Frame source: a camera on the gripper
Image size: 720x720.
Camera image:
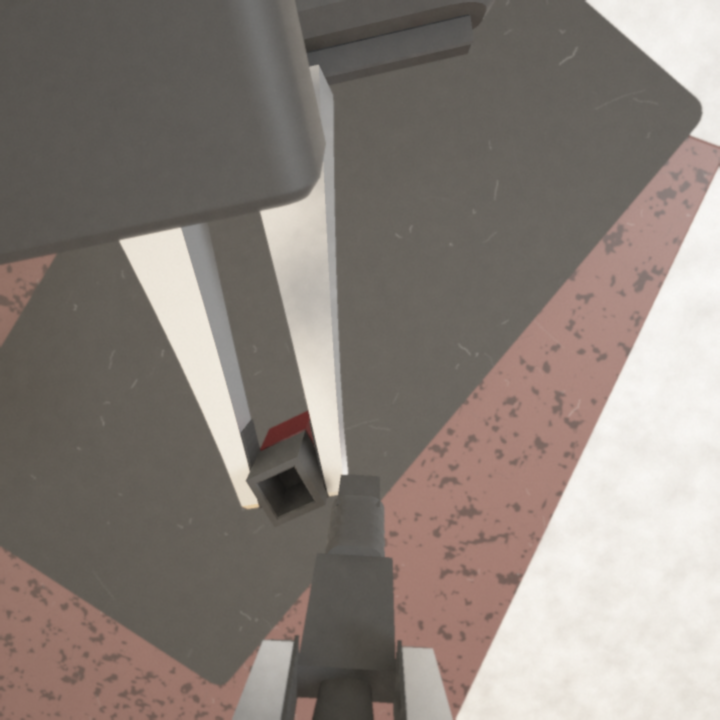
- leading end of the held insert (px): (360, 483)
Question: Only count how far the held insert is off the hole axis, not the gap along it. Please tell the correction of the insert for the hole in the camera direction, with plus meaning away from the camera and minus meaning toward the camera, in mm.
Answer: +6.6 mm
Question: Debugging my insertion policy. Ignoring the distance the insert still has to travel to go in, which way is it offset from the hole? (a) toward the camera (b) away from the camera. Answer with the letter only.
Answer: a
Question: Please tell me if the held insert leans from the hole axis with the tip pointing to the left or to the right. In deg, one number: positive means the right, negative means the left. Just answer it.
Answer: 0.4
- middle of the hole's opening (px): (285, 492)
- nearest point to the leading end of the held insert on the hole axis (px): (285, 494)
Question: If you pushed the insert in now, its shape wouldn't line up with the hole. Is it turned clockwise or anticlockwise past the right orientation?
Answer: It's turned clockwise past it.
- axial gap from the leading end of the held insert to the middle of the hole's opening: 0.9 mm
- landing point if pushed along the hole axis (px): (360, 482)
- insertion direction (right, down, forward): [0.02, -0.29, 0.96]
